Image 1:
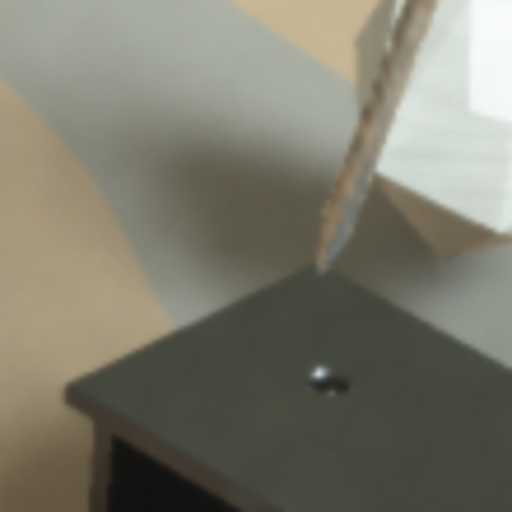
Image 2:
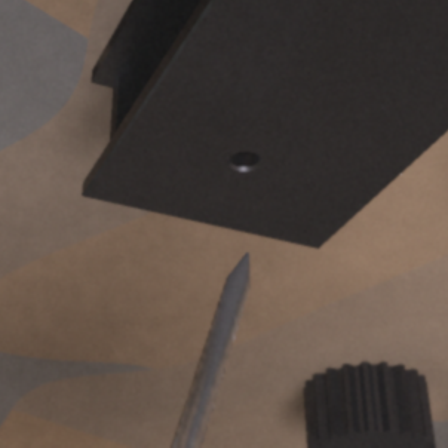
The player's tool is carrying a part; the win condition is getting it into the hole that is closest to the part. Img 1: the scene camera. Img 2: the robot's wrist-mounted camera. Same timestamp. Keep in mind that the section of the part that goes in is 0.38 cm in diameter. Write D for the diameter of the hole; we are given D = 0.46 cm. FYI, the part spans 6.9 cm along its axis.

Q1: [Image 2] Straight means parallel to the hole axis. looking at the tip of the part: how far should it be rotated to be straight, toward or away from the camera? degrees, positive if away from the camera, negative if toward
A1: -11°
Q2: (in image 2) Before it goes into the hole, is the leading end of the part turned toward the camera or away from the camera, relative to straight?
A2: away
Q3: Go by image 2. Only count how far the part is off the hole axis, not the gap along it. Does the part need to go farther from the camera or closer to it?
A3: Closer to the camera, by 2.6 mm.
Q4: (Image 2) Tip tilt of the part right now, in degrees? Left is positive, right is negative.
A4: -15°
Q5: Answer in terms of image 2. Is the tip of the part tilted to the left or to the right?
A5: The tip is tilted to the right.
